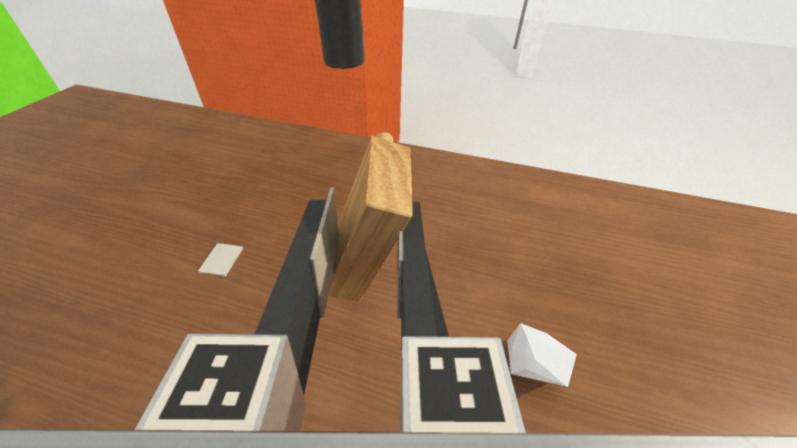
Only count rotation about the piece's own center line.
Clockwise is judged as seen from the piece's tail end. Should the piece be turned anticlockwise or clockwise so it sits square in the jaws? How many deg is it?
20° anticlockwise
